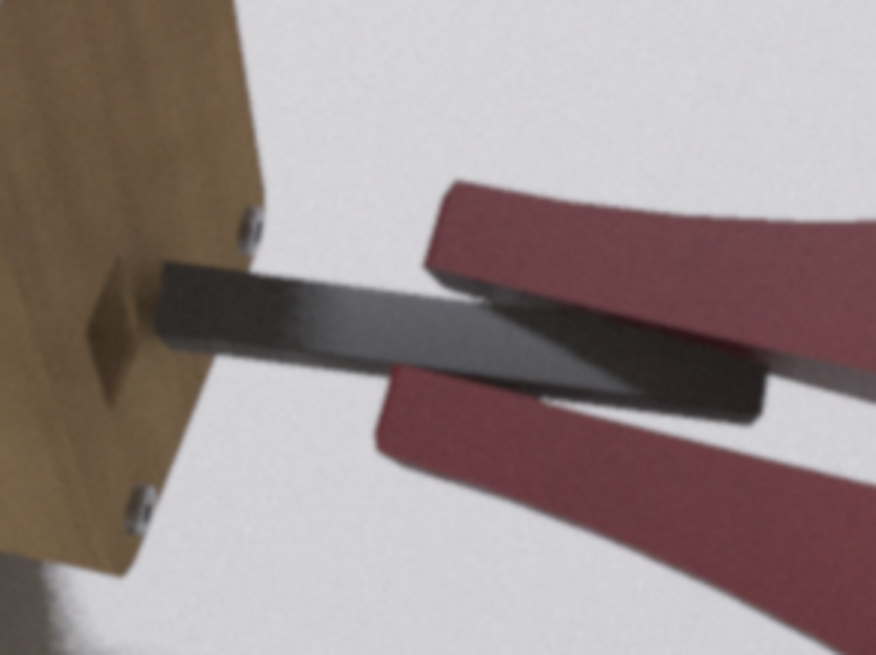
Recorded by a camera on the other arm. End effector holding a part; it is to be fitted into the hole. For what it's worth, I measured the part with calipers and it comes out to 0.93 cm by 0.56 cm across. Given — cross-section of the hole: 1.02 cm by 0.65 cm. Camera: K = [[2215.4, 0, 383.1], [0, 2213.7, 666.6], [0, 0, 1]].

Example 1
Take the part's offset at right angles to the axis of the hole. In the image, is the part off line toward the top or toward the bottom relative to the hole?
Toward the top
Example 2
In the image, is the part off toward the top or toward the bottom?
Top
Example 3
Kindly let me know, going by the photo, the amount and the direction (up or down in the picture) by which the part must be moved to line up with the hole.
Down, 2.9 mm
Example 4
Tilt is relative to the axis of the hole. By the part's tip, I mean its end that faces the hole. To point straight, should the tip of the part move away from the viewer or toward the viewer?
away
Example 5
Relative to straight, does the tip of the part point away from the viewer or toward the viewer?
toward
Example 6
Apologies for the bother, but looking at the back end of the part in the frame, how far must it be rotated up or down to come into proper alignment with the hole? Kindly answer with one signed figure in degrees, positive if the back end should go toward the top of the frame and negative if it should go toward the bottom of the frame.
-5°
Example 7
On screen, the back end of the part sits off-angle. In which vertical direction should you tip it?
Down
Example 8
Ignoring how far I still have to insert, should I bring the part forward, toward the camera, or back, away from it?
I should bring it forward.
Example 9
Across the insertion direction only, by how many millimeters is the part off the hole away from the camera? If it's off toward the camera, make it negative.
+8.3 mm
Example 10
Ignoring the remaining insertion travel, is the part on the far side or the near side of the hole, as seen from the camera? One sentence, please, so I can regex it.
It is on the far side.
